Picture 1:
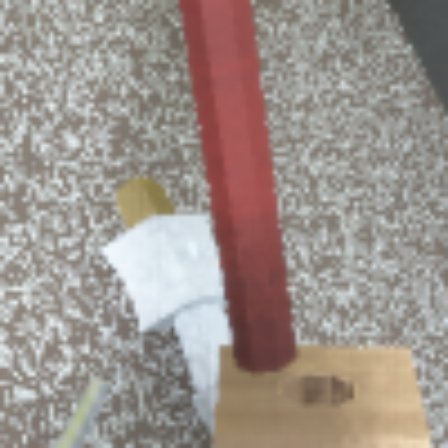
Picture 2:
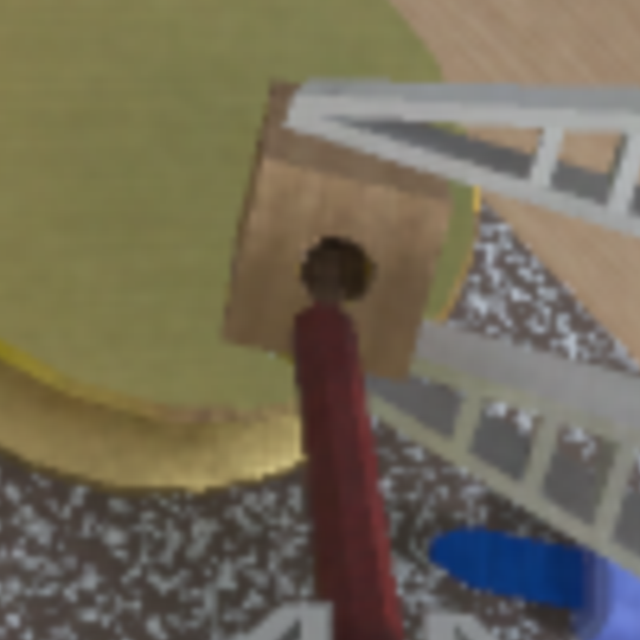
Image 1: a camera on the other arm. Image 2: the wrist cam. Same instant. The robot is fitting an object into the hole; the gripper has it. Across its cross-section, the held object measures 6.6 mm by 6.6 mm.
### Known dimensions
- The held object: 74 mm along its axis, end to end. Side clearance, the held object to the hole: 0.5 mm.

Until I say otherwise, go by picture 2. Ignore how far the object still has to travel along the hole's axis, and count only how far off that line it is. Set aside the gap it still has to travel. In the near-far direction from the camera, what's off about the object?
It's too far from the camera.
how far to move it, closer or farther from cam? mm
closer, 5.4 mm
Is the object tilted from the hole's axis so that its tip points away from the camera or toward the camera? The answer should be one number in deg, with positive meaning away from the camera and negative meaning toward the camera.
-9
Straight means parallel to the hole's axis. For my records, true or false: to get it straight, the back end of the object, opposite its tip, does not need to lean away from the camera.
True
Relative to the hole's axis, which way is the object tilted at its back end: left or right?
Right
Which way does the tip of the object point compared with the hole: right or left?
Left
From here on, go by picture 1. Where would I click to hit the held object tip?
[265, 356]
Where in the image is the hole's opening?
[318, 387]
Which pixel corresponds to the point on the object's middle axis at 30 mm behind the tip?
[227, 85]
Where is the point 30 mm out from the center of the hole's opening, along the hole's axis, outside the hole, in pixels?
[328, 111]
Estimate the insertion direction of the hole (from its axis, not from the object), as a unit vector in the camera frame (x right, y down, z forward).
[-0.02, 0.94, 0.33]
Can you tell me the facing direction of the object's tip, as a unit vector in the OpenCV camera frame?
[0.13, 0.90, 0.42]
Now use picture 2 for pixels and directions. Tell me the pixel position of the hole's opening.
[335, 272]
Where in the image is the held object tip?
[323, 330]
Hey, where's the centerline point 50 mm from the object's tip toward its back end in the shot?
[357, 600]
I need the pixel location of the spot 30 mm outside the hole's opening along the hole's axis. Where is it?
[338, 363]
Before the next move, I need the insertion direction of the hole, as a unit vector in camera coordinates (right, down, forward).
[-0.01, -0.25, 0.97]
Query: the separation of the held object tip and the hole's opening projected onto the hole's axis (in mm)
3.5 mm
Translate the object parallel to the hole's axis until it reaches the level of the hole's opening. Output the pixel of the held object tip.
[323, 320]
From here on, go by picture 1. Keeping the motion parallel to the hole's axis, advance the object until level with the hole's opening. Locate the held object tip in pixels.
[264, 386]
